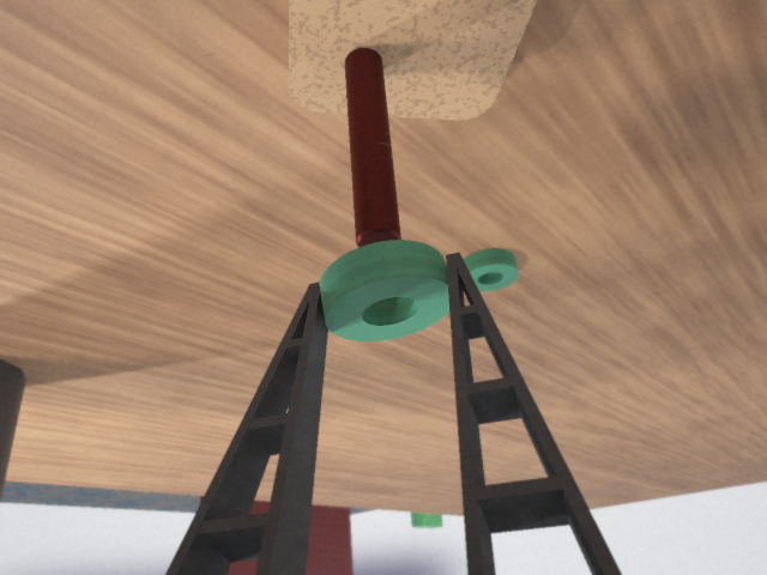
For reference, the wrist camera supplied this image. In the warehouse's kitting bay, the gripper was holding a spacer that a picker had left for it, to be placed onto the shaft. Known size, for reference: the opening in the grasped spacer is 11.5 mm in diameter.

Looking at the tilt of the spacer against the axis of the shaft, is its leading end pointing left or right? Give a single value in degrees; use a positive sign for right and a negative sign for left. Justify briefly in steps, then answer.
Leading end at (382, 276)
10 mm back along its center line: (392, 319)
If it were straight, that would be at (386, 320)
The difference has a component of 5.9 px right
At about 5.07 px/mm, that's 5.9 / 5.07 = 1.2 mm
Its back end leans asin(1.2 / 10) = 7° that way, so its leading end points left
Answer: -7
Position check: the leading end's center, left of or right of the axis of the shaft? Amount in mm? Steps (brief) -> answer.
Leading end at (382, 276), shaft at (378, 243)
Gap along the axis ≈ 7.6 mm
Pushed straight on, it lands at (379, 244)
Its miss has a component of 1.0 px right
Scale that way ≈ 4.75 px/mm
Offset = 1.0 / 4.75 = 0.2 mm
Answer: Right, 0.2 mm
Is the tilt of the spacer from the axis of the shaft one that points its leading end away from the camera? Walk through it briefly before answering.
Leading end at (382, 276)
10 mm back along its center line: (392, 319)
If it were straight, that would be at (386, 320)
The difference has a component of 0.6 px toward the camera
At about 2.12 px/mm, that's 0.6 / 2.12 = 0.3 mm
Its back end leans asin(0.3 / 10) = 2° that way, so its leading end points away from the camera
Answer: Yes
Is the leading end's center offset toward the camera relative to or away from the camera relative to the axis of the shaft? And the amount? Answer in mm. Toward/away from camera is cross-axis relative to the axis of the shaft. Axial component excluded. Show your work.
Leading end at (382, 276), shaft at (378, 243)
Gap along the axis ≈ 7.6 mm
Pushed straight on, it lands at (379, 244)
Its miss has a component of 1.4 px away from the camera
Scale that way ≈ 2.53 px/mm
Offset = 1.4 / 2.53 = 0.6 mm
Answer: Away, 0.6 mm
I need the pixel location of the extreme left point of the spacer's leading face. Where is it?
(320, 288)
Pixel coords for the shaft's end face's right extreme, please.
(398, 241)
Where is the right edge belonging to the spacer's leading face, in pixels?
(444, 264)
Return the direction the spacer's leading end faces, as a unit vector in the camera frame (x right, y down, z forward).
[-0.19, -0.86, 0.48]
